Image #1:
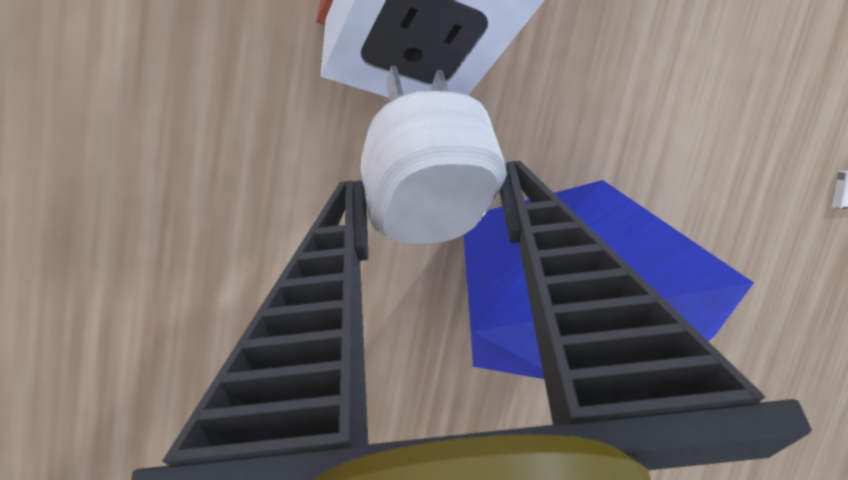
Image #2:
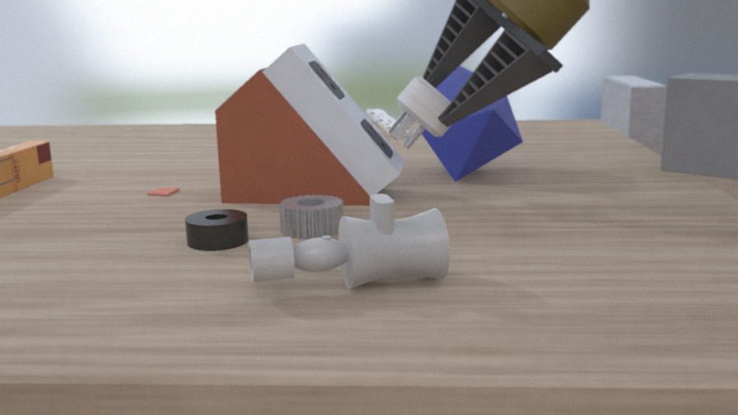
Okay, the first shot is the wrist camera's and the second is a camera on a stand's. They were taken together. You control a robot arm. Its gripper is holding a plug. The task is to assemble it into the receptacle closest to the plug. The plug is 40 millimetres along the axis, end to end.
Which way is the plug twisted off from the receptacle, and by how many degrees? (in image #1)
Counterclockwise, 10°
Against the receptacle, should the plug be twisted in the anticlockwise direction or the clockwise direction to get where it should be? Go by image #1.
clockwise
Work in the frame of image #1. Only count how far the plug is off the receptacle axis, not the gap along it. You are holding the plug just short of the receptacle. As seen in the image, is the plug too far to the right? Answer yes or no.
No
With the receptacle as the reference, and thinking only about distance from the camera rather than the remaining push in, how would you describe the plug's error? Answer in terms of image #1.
Further from the camera than the target
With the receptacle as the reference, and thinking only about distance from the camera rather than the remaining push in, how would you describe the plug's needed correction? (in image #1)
Closer to the camera
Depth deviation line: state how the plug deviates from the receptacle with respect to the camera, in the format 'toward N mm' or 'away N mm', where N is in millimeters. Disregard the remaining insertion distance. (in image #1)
away 10 mm
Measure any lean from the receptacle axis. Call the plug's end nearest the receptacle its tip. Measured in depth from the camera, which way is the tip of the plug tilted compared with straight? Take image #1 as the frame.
Away from the camera
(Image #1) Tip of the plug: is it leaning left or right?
Left.
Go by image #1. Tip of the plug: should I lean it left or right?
Right.
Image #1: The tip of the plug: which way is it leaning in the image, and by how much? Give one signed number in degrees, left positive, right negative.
10°
